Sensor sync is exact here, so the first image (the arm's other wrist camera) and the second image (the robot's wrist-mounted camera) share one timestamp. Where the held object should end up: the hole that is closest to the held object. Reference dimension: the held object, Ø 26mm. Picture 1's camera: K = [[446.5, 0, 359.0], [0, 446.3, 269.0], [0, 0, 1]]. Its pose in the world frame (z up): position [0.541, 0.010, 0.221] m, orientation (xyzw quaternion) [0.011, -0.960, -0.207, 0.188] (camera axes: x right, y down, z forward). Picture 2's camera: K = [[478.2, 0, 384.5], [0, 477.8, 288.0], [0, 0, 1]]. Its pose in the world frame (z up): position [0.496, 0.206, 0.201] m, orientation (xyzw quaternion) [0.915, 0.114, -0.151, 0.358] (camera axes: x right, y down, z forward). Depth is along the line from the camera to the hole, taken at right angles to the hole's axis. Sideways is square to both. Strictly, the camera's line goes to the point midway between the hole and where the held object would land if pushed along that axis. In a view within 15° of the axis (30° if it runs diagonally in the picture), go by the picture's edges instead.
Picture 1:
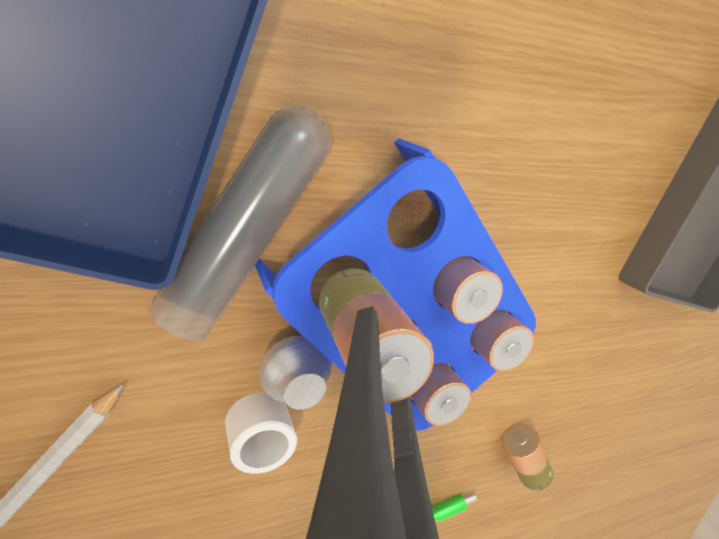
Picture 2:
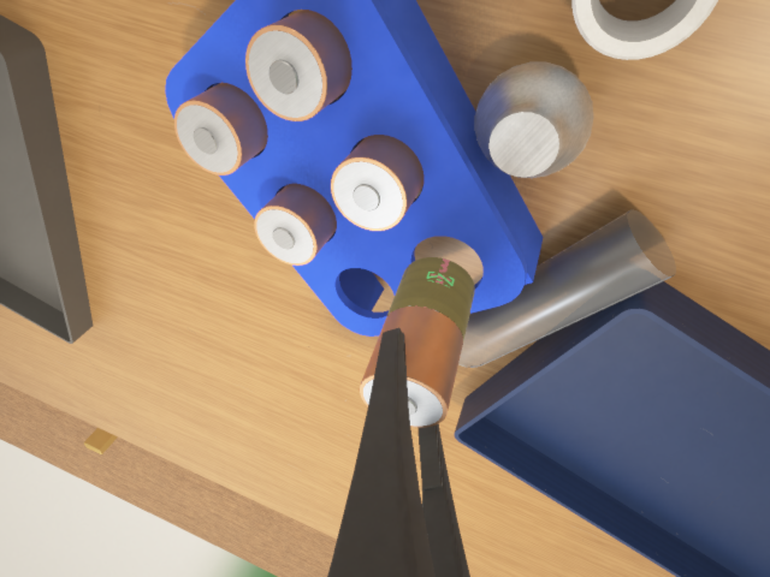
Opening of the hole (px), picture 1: x=342, y=286
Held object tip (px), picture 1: x=350, y=298
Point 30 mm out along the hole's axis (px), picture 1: x=368, y=321
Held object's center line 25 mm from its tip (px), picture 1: x=369, y=328
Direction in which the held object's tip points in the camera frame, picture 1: [-0.28, -0.36, 0.89]
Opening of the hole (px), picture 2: x=446, y=267
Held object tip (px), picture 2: x=438, y=284
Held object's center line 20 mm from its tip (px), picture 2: x=425, y=325
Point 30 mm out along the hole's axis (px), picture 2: x=421, y=321
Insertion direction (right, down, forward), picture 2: [0.36, -0.62, 0.70]
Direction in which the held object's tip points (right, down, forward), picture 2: [0.28, -0.68, 0.68]
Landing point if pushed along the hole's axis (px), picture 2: x=446, y=266
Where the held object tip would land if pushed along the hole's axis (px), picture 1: x=342, y=286
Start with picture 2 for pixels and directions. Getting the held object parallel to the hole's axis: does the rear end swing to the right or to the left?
Left
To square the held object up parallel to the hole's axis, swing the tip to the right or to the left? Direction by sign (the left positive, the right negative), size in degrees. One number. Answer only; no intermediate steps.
-5.1
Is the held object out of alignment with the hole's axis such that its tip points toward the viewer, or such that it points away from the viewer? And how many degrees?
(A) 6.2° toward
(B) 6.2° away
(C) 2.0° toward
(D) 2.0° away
C
